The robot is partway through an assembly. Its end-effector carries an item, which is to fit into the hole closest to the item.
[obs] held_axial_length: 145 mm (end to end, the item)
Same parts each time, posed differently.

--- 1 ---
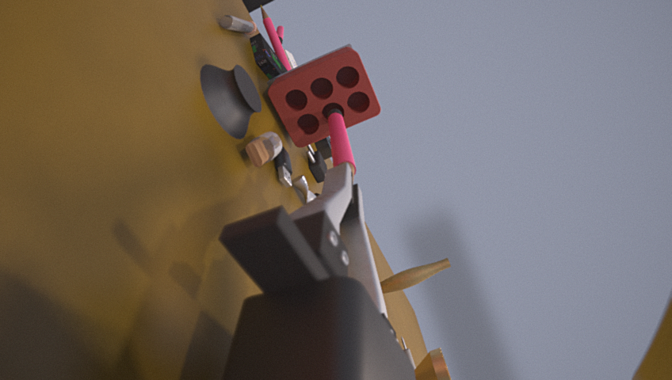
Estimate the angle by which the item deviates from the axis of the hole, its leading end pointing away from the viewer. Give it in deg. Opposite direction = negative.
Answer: 0

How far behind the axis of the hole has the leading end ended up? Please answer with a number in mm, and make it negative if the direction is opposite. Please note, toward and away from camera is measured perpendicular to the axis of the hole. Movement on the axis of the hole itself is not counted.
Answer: 2
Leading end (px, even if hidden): (334, 115)
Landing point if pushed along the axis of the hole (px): (334, 114)

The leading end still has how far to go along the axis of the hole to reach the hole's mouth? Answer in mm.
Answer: Hard to tell at this size: about 0 to 13 mm. A closer look would settle it.

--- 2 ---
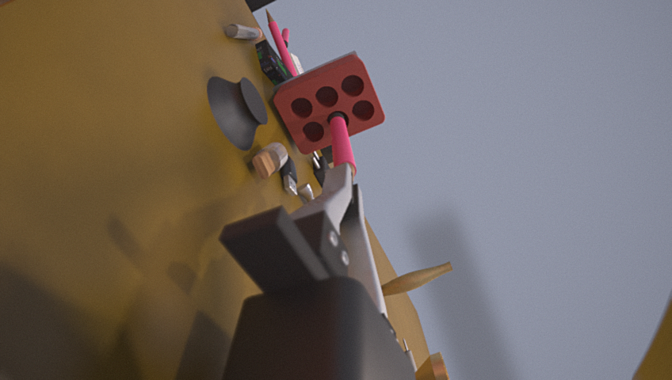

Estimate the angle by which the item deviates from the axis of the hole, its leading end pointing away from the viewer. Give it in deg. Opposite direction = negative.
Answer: 2

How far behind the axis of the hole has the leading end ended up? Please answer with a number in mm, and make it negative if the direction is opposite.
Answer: -3
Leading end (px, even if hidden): (336, 119)
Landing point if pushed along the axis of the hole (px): (336, 118)

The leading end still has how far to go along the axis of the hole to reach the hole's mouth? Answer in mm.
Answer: Hard to tell at this size: about 0 to 13 mm. A closer look would settle it.

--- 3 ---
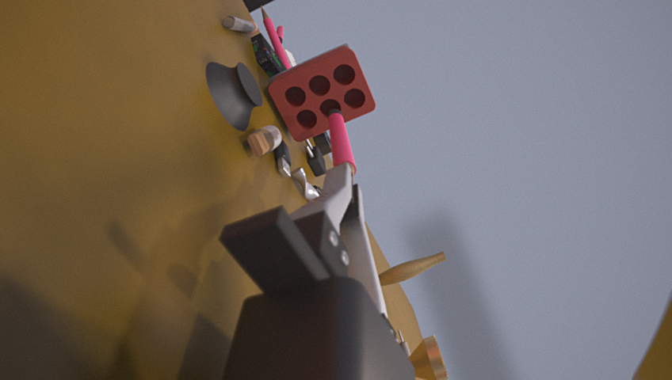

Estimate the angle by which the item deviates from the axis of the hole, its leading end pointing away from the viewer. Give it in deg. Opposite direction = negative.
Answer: 0

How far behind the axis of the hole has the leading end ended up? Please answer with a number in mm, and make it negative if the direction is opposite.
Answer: 2
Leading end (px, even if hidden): (334, 115)
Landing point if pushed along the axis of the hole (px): (333, 110)

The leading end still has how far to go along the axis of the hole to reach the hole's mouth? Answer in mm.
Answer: Hard to tell at this size: about 0 to 28 mm. A closer look would settle it.

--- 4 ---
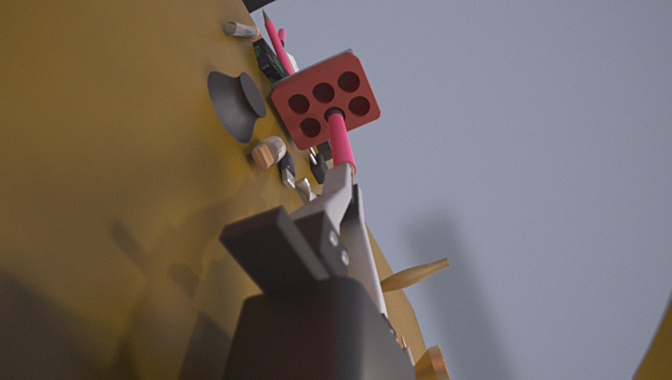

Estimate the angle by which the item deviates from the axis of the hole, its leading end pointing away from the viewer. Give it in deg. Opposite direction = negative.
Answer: 0

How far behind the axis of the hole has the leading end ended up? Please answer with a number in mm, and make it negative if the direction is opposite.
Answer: -4
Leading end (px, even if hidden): (334, 116)
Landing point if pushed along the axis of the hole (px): (334, 113)

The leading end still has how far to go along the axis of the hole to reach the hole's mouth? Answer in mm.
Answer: Hard to tell at this size: about 0 to 20 mm. A closer look would settle it.

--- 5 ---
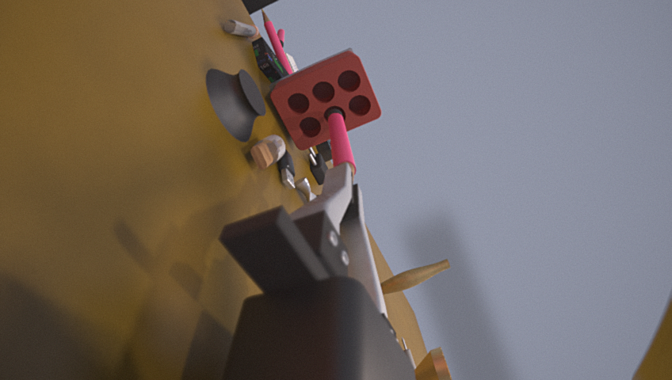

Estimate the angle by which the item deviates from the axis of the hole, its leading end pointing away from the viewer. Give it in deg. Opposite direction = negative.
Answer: 0

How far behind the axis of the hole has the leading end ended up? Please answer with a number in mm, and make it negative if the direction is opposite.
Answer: -3
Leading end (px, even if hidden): (334, 115)
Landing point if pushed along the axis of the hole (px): (334, 114)

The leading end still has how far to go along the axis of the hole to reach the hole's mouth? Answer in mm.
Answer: Hard to tell at this size: about 0 to 16 mm. A closer look would settle it.

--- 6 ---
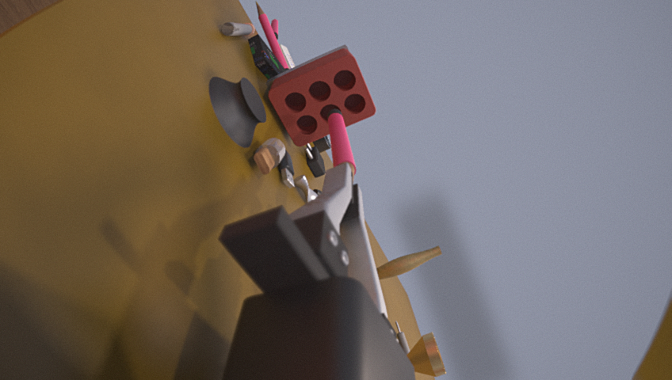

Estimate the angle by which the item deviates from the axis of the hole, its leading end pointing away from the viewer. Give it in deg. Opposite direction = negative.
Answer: 4

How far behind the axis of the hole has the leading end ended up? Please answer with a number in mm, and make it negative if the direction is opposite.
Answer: -4
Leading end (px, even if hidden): (334, 115)
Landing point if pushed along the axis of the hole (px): (333, 110)

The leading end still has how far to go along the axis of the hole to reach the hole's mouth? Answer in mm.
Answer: Hard to tell at this size: about 0 to 27 mm. A closer look would settle it.

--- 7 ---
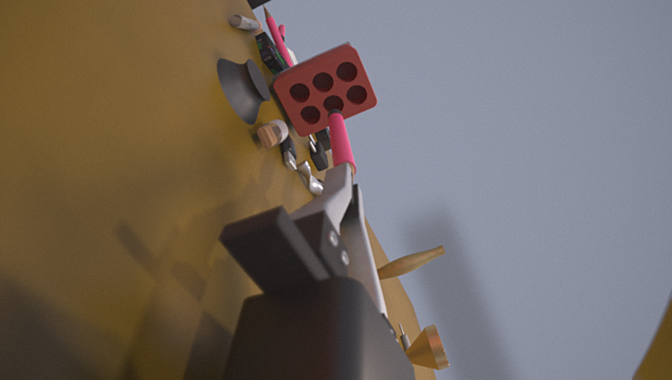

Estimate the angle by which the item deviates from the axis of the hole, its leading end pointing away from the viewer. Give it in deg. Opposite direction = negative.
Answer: 0

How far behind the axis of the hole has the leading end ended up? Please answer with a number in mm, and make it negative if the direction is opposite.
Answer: 2
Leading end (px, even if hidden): (334, 115)
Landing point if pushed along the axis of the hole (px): (333, 107)

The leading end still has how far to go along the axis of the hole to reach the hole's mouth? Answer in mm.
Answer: Hard to tell at this size: about 8 to 40 mm. A closer look would settle it.

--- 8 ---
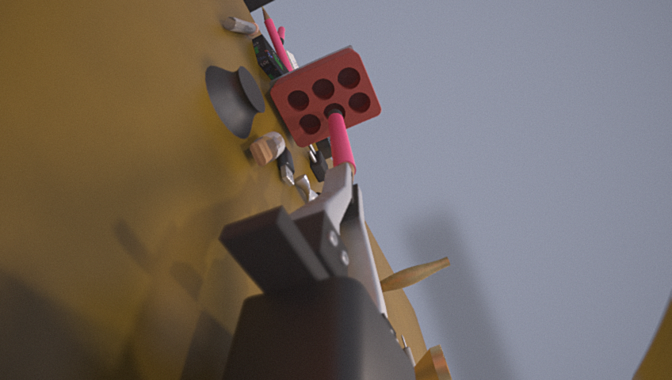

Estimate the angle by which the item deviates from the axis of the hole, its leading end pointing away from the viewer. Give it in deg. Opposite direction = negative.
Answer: 0

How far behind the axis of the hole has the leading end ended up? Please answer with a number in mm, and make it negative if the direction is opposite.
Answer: 0
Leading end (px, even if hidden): (334, 115)
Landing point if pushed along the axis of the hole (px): (334, 113)

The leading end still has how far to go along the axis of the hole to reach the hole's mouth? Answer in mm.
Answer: Hard to tell at this size: about 0 to 17 mm. A closer look would settle it.
